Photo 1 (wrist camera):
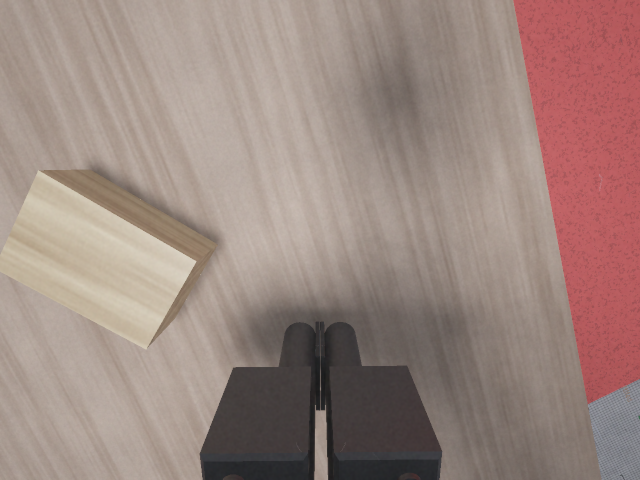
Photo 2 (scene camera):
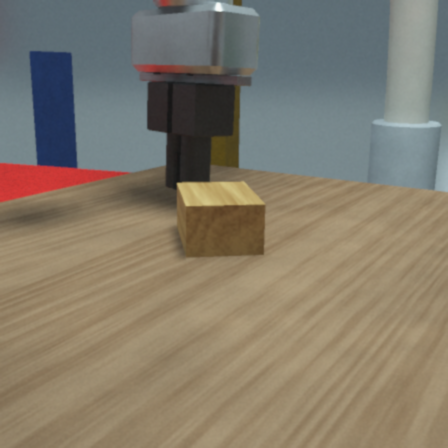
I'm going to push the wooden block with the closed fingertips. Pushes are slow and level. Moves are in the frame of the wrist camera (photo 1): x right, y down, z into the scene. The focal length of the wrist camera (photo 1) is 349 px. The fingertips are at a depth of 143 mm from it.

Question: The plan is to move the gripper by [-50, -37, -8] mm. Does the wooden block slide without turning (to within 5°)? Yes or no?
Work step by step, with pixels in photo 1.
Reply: The push goes from [320, 345] to [189, 255].
In photo 1, it goes mostly left.
The center of mass is at [116, 255].
The push's line passes above the center of mass.
Pushing left, above the center of mass, turns it counterclockwise.
Answer: No

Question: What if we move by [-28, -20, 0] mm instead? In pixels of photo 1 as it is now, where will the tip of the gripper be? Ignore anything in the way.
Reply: [252, 295]

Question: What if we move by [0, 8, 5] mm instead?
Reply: [320, 361]

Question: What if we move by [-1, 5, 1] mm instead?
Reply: [318, 356]
